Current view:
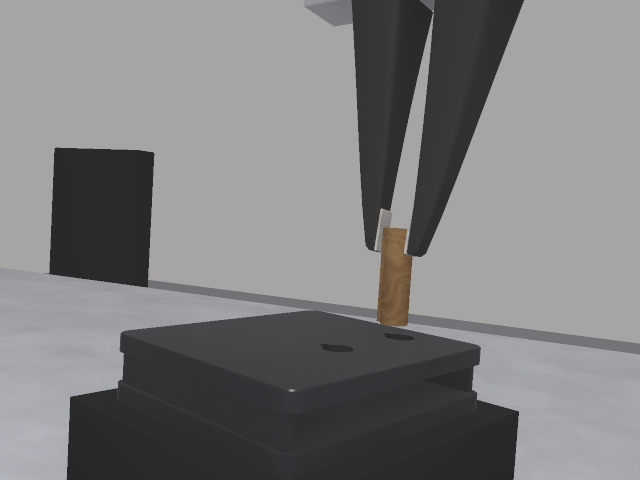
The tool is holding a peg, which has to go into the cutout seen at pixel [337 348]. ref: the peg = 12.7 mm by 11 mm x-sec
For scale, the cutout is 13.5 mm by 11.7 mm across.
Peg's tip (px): (393, 323)
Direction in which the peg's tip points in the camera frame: [-0.06, 1.00, 0.05]
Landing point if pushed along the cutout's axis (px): (392, 335)

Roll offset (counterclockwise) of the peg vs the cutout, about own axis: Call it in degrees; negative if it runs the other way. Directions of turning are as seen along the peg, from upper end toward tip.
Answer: +3.1

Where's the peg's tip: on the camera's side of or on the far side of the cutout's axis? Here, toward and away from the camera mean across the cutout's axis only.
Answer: Far side

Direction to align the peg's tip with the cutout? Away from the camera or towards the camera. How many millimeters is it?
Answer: Towards, 31.7 mm
